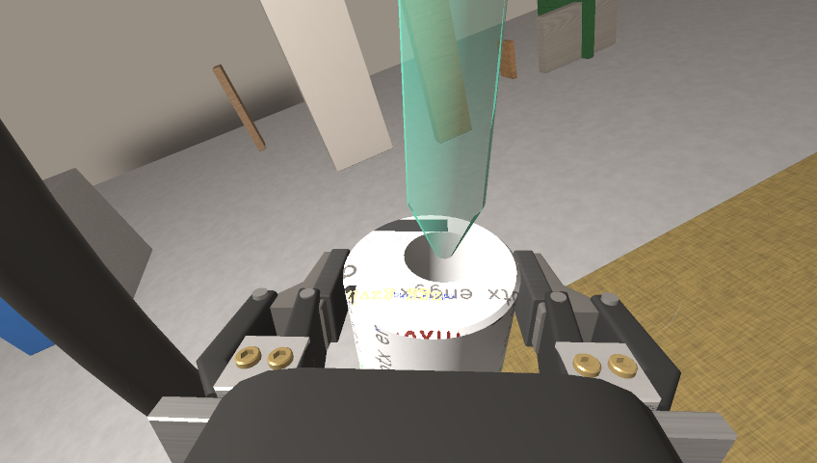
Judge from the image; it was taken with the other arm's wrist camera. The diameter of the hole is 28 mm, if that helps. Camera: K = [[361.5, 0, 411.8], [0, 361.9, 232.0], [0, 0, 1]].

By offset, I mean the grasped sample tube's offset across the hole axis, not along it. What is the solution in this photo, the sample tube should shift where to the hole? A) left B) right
A
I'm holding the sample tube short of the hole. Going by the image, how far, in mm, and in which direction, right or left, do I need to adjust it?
0.6 mm, left
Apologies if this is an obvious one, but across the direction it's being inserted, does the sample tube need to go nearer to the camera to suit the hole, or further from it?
nearer
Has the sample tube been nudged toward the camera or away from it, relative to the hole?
Away from it
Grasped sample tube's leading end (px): (444, 253)
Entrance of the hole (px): (442, 255)
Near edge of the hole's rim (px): (441, 282)
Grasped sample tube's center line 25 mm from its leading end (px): (446, 193)
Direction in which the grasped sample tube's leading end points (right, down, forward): [0.03, 0.80, 0.60]
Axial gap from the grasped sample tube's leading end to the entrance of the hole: 0.2 mm
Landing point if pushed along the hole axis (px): (444, 253)
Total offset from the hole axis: 1.1 mm
